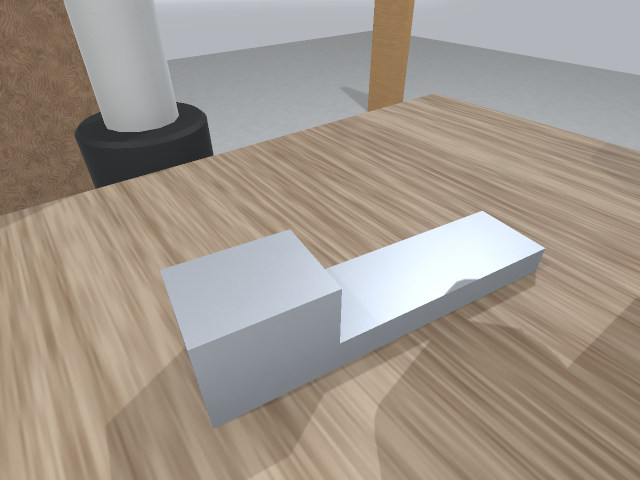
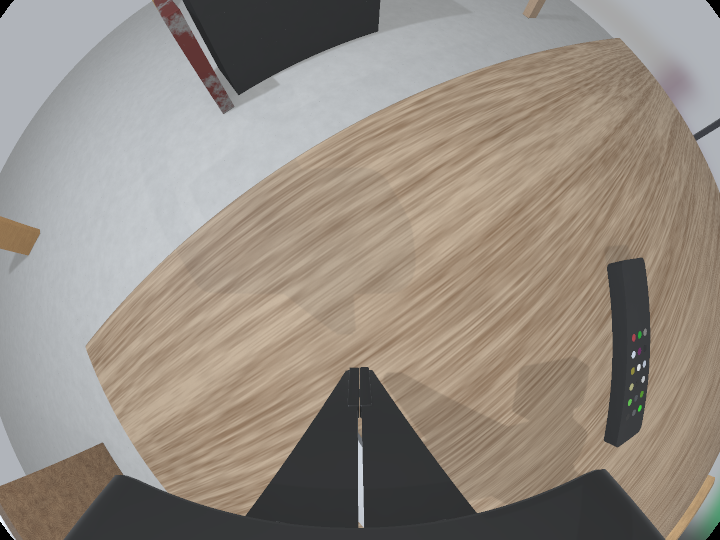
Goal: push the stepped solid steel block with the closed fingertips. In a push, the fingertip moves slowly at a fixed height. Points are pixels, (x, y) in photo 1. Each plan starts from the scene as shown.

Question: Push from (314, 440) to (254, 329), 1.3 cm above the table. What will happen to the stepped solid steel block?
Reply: It slides, and turns clockwise by about 25° (seen from above).

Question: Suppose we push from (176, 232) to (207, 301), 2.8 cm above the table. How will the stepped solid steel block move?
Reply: It slides, and turns counterclockwise by about 10° (seen from above).

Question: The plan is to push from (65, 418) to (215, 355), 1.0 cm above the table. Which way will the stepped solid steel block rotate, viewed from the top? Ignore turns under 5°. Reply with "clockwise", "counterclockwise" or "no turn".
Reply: no turn

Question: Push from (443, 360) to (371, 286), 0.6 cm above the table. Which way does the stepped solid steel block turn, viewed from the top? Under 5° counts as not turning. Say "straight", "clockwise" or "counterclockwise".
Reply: counterclockwise

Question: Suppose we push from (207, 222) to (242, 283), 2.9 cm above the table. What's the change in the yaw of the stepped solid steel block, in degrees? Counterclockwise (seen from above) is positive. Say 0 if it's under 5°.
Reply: 11

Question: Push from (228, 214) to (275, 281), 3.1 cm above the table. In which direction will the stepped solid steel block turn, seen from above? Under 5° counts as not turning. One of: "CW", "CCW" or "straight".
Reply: CCW
